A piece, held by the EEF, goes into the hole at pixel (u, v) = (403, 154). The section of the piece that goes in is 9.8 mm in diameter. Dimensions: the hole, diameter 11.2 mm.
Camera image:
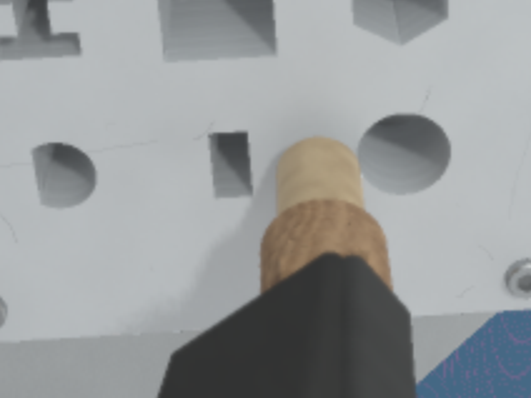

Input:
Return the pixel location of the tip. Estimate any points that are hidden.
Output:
(318, 171)
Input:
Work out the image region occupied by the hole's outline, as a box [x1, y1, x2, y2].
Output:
[356, 113, 450, 194]
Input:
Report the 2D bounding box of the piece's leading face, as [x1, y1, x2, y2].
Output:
[278, 136, 357, 205]
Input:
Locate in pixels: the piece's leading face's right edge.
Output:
(357, 166)
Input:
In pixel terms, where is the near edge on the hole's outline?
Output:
(399, 113)
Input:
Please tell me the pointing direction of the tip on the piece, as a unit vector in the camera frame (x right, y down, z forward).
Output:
[-0.04, -0.50, 0.87]
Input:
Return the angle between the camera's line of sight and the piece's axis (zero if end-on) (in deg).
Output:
31°
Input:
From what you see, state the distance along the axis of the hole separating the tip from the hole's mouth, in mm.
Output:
2.9 mm
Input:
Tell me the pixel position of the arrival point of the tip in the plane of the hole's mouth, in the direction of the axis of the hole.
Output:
(317, 158)
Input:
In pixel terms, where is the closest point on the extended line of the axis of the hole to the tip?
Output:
(405, 167)
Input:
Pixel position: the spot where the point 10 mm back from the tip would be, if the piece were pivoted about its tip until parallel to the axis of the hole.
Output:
(321, 218)
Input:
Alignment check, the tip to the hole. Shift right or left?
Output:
right
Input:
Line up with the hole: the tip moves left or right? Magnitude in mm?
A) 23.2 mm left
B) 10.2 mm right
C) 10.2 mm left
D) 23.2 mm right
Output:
B
